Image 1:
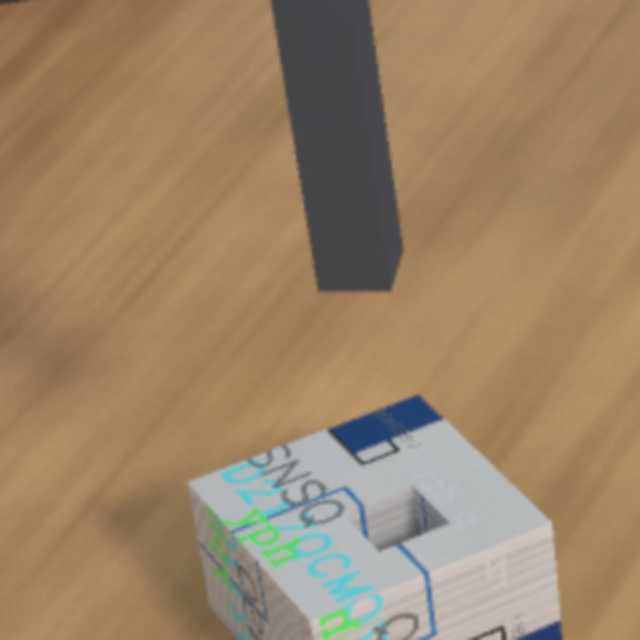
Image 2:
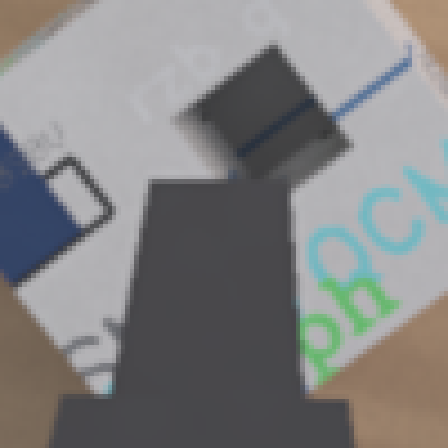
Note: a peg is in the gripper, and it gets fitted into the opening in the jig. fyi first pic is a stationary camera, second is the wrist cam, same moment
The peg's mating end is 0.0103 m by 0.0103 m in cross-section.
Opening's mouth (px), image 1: (395, 518)
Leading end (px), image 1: (361, 270)
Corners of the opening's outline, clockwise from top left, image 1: (341, 512), (412, 484), (450, 523), (379, 552)
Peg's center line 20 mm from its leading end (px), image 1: (342, 146)
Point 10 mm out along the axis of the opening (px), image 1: (388, 462)
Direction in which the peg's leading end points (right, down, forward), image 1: [0.07, 0.77, 0.64]
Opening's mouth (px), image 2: (262, 133)
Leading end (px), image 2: (219, 248)
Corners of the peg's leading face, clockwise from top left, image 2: (149, 178), (290, 180), (288, 317), (148, 315)
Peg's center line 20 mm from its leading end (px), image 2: (215, 320)
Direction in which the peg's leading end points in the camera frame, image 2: [0.00, -0.15, 0.99]
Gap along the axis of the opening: 41 mm
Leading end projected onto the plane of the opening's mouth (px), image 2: (242, 142)
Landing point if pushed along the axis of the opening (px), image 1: (392, 510)
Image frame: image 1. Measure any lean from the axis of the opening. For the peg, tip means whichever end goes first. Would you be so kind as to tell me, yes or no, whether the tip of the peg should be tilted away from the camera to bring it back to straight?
No
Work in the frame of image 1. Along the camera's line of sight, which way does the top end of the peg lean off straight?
Toward the camera
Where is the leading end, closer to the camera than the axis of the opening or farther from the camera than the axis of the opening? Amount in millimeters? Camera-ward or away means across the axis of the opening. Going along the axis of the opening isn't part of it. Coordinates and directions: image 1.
2 mm farther
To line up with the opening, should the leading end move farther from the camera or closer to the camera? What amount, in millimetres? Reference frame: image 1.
2 mm closer
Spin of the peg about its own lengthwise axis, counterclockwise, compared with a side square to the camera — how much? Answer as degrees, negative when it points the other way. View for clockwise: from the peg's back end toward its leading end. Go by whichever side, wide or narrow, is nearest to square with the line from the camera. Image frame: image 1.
-15
